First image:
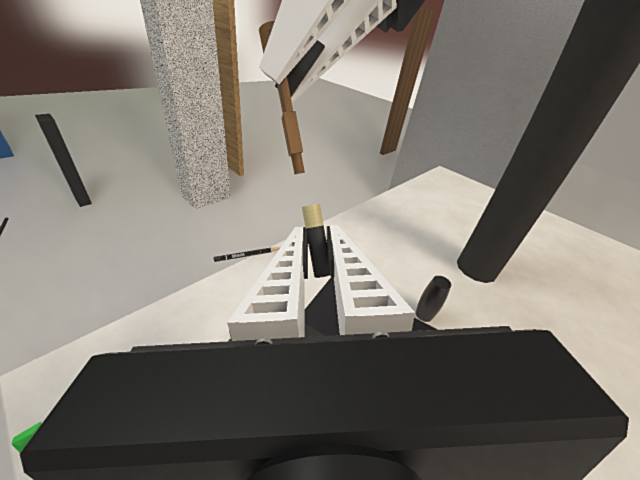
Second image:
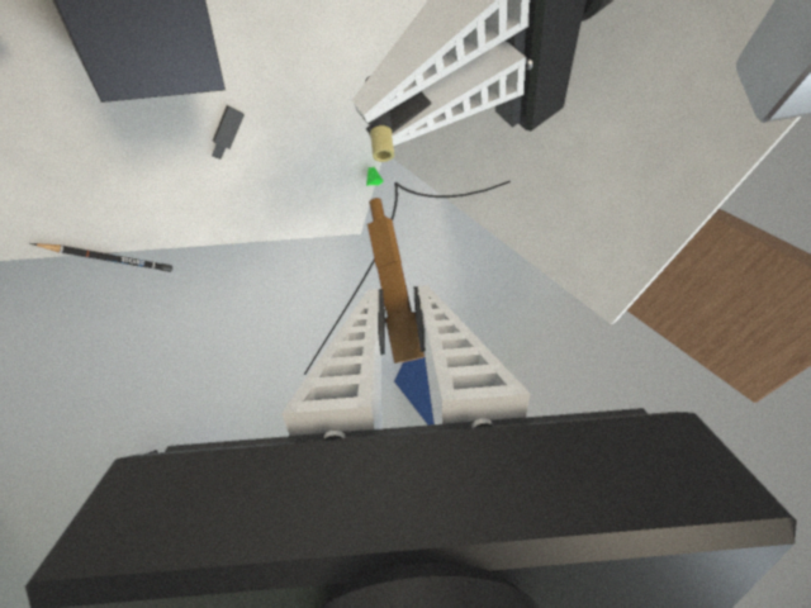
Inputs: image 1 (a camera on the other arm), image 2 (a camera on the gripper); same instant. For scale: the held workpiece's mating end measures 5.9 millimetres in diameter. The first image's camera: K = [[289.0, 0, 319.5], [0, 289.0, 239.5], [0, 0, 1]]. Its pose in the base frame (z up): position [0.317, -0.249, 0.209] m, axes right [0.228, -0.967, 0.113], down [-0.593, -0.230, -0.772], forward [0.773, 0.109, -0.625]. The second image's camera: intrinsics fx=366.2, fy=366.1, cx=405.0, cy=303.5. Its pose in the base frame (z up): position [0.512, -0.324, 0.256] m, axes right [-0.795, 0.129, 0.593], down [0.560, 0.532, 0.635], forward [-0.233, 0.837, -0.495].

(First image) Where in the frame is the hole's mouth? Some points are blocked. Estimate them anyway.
(310, 205)
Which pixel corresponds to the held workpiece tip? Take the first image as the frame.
(299, 173)
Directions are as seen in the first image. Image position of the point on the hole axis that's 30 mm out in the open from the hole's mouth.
(300, 148)
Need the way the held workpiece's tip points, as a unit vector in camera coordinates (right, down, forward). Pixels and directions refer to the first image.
[0.18, 0.97, 0.16]
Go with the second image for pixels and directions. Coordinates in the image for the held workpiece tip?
(375, 200)
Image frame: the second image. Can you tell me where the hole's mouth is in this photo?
(383, 155)
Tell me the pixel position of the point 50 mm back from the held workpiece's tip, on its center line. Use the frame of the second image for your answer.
(398, 307)
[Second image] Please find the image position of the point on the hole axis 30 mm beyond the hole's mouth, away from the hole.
(390, 218)
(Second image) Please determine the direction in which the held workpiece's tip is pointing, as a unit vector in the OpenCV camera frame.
[-0.21, -0.96, 0.18]
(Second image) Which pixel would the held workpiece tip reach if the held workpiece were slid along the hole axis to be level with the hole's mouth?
(371, 163)
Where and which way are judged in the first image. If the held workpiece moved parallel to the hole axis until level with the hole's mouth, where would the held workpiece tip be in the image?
(305, 207)
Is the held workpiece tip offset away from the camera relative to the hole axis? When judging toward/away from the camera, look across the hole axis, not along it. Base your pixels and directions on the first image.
yes
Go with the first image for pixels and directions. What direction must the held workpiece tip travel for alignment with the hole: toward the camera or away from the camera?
toward
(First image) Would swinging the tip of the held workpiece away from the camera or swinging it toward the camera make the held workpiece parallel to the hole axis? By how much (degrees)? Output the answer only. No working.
toward, 6°
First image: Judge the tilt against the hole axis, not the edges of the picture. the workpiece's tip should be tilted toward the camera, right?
yes
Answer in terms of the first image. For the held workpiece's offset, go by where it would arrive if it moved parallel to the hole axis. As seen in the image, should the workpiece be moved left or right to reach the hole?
Right
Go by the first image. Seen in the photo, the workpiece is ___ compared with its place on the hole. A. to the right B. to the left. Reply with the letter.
B
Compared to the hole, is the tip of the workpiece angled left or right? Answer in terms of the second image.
Left.
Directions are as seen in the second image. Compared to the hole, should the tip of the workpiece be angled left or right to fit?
Right.
